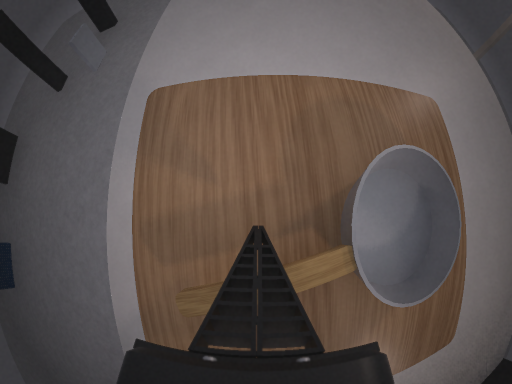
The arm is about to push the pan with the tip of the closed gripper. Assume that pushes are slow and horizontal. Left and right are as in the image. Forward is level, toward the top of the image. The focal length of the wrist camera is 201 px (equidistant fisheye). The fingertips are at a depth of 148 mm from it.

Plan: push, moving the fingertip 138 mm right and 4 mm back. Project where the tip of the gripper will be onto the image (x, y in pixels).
(407, 228)

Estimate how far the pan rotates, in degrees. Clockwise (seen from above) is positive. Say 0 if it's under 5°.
0
